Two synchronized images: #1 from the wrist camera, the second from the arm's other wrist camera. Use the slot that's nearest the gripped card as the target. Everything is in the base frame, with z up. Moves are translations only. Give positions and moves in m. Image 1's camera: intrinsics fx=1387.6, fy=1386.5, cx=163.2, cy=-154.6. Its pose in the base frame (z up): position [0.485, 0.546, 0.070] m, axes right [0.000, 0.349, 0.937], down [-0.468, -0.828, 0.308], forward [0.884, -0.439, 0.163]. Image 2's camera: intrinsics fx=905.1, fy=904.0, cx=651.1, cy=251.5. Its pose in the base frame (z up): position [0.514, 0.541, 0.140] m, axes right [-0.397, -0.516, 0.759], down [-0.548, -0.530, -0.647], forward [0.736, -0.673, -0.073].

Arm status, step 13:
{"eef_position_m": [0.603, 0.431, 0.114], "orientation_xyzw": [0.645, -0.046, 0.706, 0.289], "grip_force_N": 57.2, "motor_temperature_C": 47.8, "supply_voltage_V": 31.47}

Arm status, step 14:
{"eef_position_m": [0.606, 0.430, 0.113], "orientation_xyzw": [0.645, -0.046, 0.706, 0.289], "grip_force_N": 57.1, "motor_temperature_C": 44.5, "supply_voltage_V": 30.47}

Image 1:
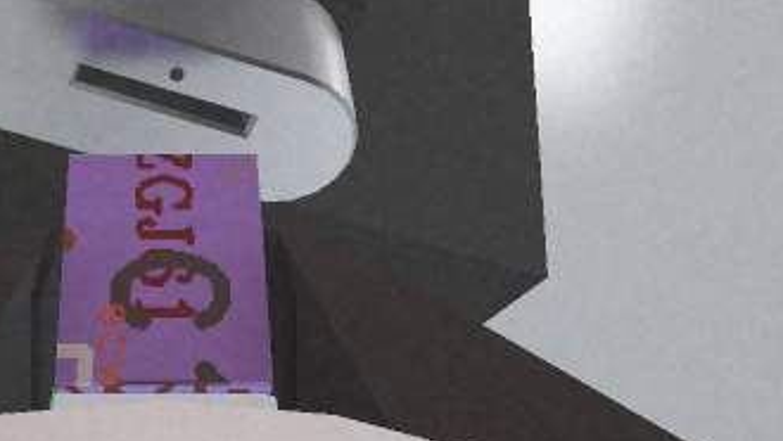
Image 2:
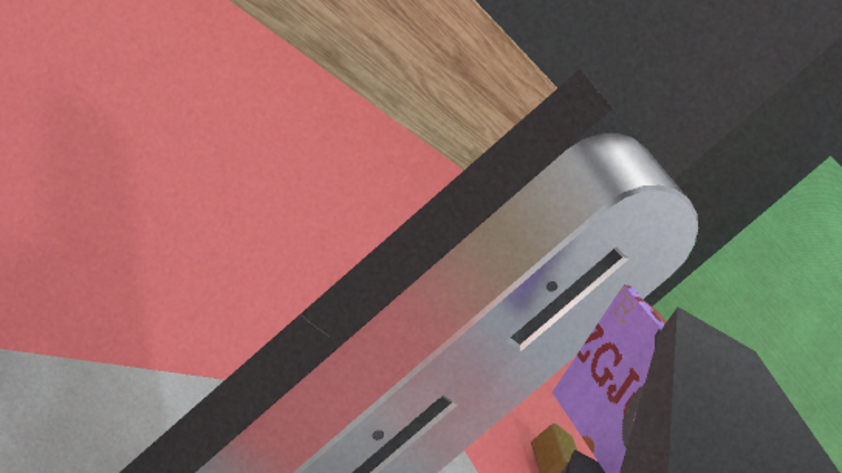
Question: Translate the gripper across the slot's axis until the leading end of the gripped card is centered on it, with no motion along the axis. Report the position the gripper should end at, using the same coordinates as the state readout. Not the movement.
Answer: [0.606, 0.430, 0.113]
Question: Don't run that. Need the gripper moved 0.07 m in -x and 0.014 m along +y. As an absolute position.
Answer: [0.536, 0.444, 0.113]
